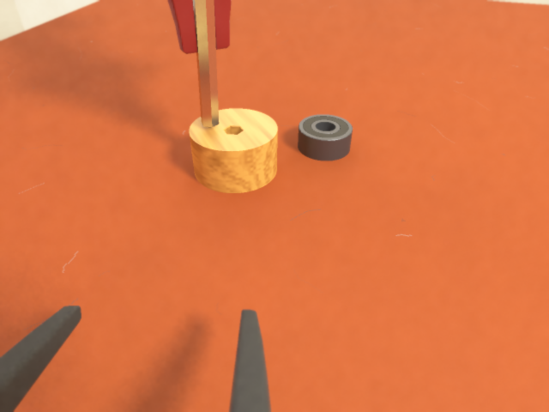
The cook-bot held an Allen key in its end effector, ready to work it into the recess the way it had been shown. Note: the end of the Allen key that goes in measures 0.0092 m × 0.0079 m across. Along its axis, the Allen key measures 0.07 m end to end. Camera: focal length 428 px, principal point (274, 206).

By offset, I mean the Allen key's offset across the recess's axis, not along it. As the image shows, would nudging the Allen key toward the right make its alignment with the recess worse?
No
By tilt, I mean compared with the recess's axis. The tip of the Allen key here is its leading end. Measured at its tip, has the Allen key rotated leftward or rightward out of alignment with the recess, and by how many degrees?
Leftward, 2°
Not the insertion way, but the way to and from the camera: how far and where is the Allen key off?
4 mm too far from the camera
